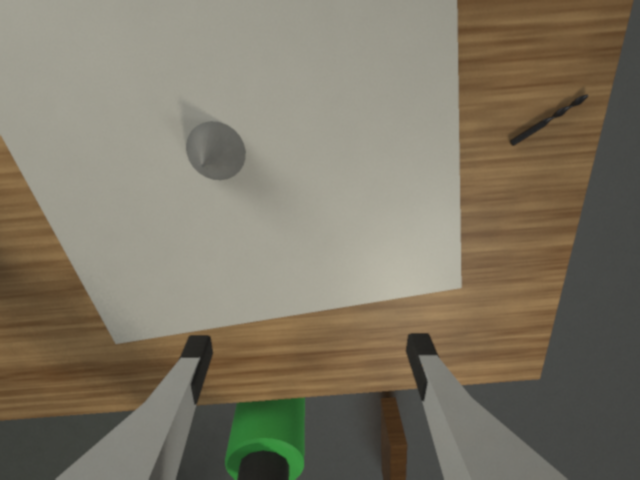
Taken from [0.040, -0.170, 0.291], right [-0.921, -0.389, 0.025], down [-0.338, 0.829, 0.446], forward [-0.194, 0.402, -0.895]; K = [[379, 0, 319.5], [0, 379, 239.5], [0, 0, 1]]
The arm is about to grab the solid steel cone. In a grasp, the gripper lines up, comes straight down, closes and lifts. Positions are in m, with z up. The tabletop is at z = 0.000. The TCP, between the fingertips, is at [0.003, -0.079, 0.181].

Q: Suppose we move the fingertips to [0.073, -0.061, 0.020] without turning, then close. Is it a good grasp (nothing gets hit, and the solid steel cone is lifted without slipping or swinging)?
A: No.
